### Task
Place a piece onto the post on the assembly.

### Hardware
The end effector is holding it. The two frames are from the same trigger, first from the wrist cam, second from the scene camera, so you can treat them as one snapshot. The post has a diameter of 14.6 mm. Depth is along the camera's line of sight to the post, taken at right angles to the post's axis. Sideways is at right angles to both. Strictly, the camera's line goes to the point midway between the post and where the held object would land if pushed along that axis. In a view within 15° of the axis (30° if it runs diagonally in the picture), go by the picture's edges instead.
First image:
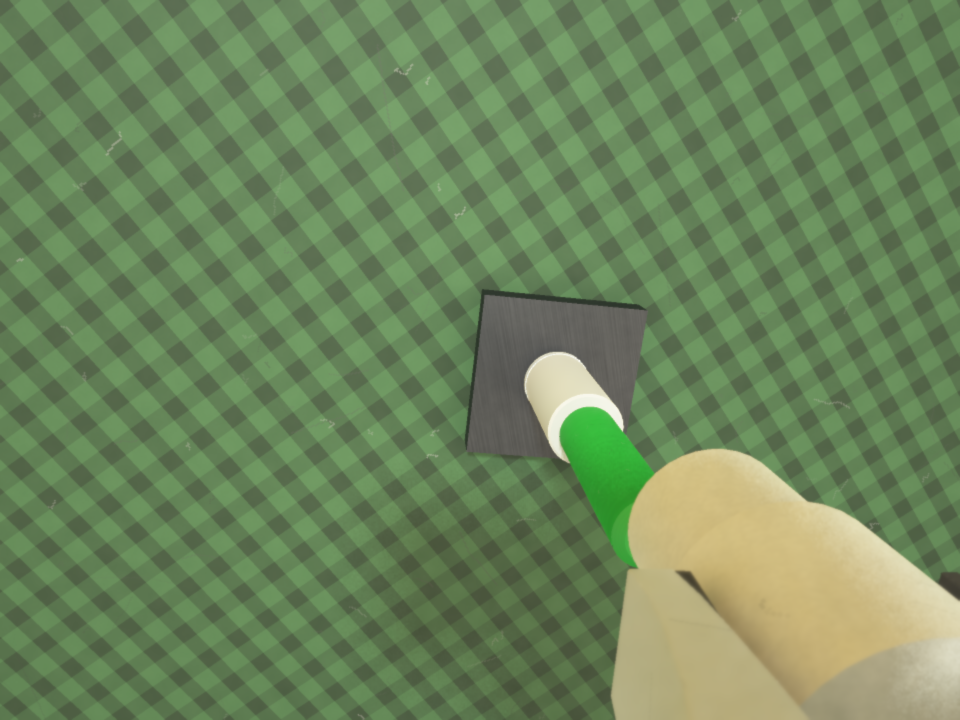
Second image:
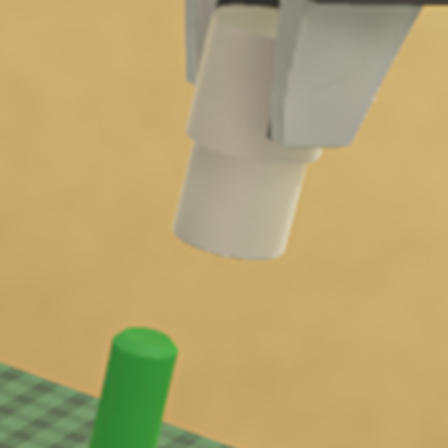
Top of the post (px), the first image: x=653, y=538
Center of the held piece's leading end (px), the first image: x=707, y=524
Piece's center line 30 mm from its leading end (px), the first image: x=812, y=653
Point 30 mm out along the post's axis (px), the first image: x=719, y=644
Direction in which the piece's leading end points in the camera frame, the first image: [-0.08, -0.24, 0.97]
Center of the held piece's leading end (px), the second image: x=227, y=240
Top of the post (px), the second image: x=147, y=335
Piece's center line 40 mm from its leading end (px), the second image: x=273, y=59
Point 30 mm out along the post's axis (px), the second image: x=176, y=206
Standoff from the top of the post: 22.1 mm
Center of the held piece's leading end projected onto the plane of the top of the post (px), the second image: x=205, y=333
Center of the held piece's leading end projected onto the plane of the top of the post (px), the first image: x=659, y=464
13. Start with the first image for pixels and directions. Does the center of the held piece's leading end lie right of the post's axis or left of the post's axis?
Right
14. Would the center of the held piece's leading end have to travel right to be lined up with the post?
No
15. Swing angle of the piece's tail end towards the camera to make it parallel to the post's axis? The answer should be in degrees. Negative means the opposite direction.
-1
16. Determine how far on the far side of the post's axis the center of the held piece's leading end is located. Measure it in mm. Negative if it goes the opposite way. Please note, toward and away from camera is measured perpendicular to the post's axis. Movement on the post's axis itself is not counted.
-11.9
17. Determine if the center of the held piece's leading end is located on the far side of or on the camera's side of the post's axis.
Camera's side
